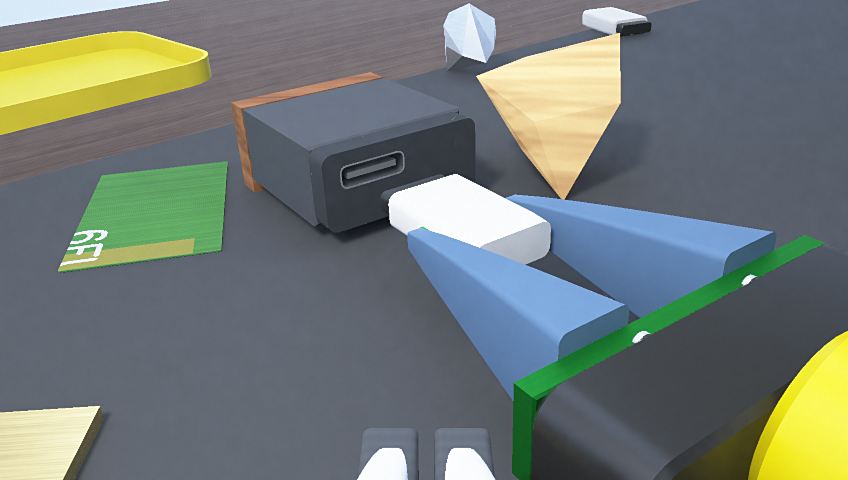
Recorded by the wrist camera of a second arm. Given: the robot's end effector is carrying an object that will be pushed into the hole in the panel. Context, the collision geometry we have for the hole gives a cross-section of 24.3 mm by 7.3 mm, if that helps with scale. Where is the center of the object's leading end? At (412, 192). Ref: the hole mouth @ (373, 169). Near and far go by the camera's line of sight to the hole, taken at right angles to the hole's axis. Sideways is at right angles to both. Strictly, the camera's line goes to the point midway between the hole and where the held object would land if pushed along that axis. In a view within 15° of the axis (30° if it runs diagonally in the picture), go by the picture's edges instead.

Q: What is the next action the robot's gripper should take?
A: It's lined up and straight, so guide it straight in.
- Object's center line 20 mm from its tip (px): (450, 214)
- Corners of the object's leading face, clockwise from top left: (379, 192), (443, 172), (443, 192), (381, 213)
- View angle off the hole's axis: 36°
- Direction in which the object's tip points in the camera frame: [-0.57, -0.37, 0.74]
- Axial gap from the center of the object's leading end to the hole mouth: 24.5 mm
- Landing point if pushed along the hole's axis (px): (373, 169)
